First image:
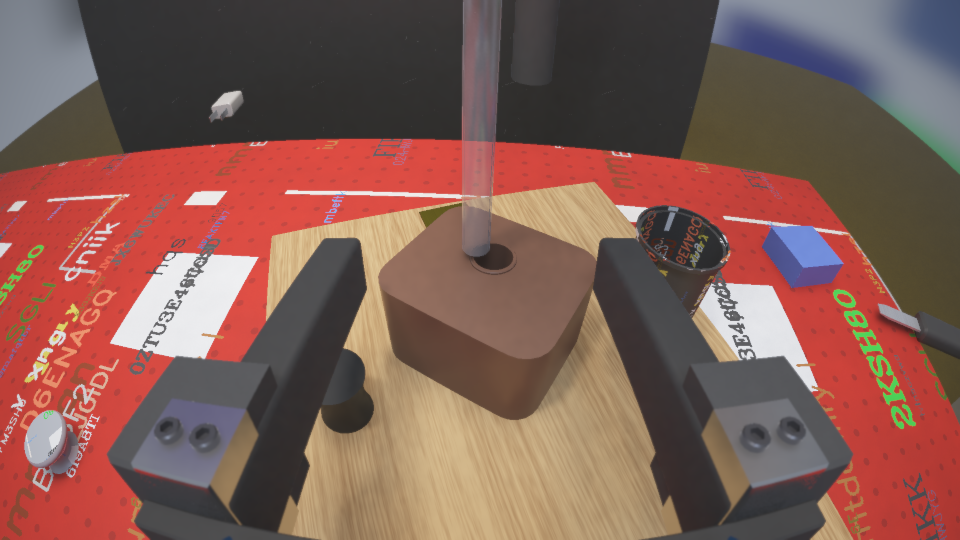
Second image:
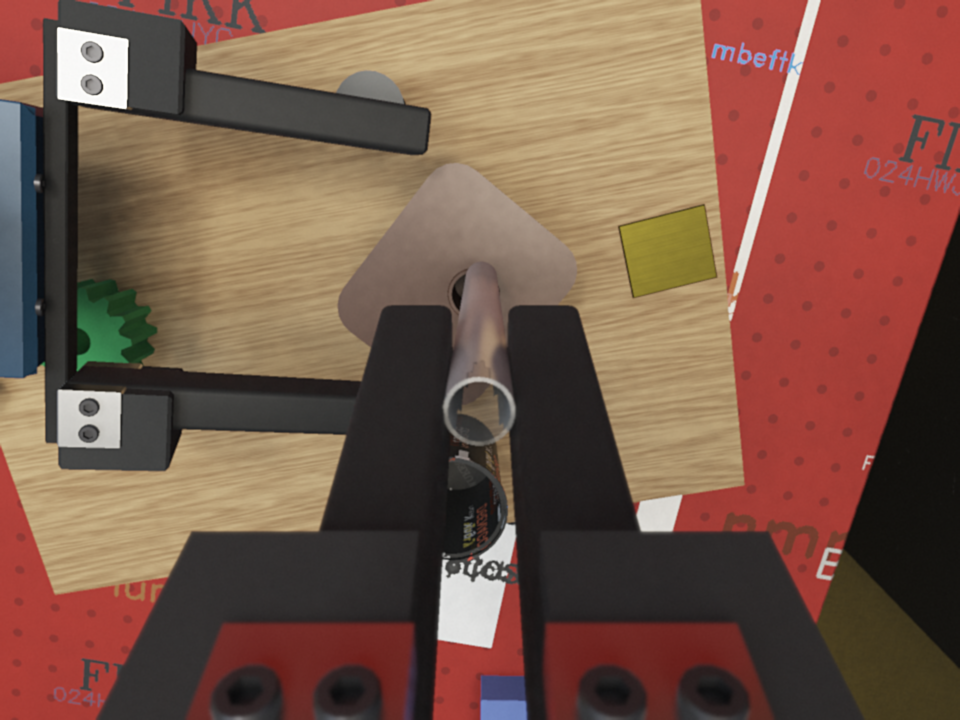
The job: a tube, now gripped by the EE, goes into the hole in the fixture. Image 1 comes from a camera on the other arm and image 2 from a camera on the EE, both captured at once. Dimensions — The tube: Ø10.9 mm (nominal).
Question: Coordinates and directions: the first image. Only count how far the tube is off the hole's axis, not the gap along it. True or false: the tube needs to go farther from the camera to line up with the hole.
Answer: False

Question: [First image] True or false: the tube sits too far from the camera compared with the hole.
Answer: True

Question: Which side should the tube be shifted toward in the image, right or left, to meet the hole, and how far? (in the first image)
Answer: Right, 7.0 mm
